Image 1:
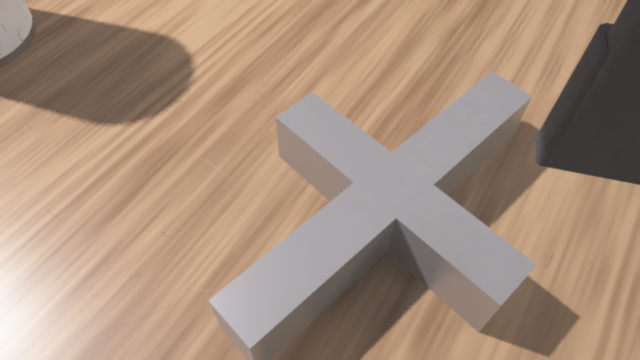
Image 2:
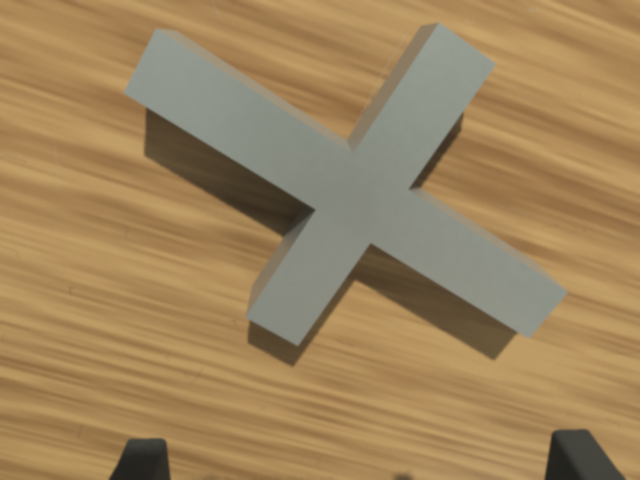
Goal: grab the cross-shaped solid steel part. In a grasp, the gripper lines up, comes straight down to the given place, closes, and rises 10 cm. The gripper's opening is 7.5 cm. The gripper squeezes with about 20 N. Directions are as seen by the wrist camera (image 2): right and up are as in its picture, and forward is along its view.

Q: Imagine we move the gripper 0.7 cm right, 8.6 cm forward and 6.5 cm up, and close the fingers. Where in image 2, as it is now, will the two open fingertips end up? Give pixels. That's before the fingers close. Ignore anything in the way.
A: (255, 190) and (466, 188)

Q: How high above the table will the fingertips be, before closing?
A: 1.6 cm

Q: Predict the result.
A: It's held firmly, and lifts cleanly.
